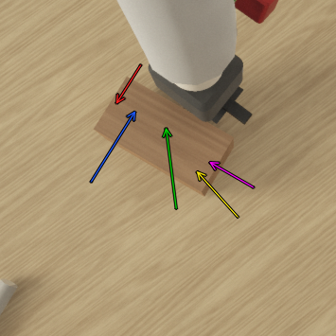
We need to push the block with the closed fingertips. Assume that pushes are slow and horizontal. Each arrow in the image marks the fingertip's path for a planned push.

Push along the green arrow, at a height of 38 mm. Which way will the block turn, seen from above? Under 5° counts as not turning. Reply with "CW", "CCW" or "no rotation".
CCW
